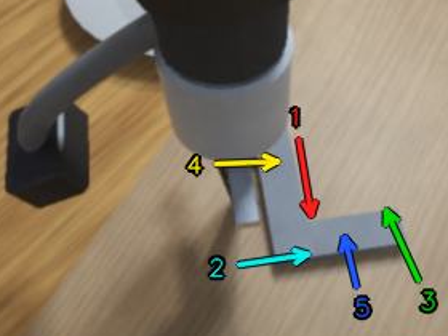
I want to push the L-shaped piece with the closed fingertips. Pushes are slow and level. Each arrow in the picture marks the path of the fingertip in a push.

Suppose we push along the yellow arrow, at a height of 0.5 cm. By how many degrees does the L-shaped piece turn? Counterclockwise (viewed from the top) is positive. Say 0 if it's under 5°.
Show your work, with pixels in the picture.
The push goes from [216, 164] to [277, 161].
In the picture, it goes mostly right.
The center of mass is at [309, 209].
The push's line passes above the center of mass.
Pushing right, above the center of mass, turns it clockwise.
Answer: -13
